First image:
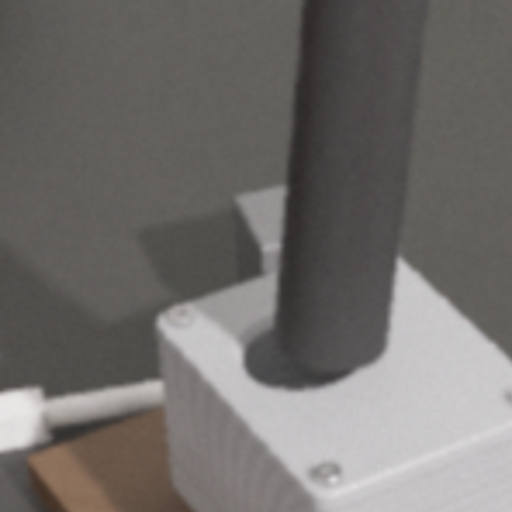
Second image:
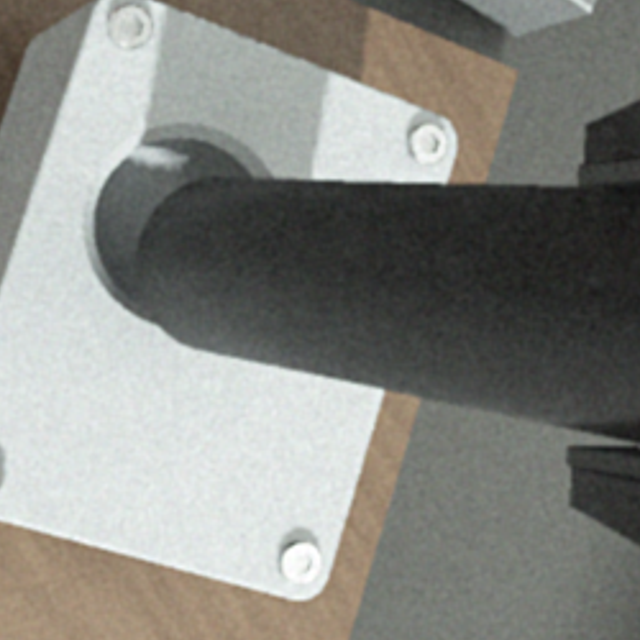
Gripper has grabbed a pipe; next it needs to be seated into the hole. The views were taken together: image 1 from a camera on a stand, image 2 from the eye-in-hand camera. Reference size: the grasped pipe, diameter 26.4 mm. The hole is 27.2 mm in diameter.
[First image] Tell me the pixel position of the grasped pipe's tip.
(330, 338)
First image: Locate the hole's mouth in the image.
(300, 349)
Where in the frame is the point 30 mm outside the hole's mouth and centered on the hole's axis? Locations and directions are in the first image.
(293, 241)
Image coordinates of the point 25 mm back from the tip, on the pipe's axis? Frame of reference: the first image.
(340, 245)
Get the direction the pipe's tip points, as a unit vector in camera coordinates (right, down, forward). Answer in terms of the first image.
[-0.09, 0.85, 0.52]
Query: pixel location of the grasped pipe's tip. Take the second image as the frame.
(220, 265)
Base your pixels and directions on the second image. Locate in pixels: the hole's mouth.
(187, 226)
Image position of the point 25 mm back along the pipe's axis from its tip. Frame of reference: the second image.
(291, 273)
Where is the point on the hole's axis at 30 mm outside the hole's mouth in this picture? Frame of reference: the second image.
(248, 216)
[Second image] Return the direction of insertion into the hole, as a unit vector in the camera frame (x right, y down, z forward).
[-0.47, 0.01, 0.88]
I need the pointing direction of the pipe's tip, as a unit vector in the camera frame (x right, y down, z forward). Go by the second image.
[-0.57, -0.07, 0.82]
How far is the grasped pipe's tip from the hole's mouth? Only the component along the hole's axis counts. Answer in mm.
3.7 mm
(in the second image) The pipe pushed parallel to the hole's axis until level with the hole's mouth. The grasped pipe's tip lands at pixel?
(213, 266)
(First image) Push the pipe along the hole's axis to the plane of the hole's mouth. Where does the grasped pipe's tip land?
(331, 351)
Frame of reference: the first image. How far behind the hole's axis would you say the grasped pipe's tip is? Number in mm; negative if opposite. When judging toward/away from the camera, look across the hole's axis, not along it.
-1.3
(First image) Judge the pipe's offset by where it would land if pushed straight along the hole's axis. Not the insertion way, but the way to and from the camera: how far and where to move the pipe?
1.3 mm farther from the camera
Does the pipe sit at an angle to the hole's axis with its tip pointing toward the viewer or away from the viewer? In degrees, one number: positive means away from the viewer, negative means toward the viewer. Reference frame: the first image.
-1
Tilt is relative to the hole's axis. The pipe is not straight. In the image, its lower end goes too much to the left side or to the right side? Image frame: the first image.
left
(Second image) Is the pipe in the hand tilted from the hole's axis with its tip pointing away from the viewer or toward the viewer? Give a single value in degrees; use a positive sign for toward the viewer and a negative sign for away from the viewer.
5
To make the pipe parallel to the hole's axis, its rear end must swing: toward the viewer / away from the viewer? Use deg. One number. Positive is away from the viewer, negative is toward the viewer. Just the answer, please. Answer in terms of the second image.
-5
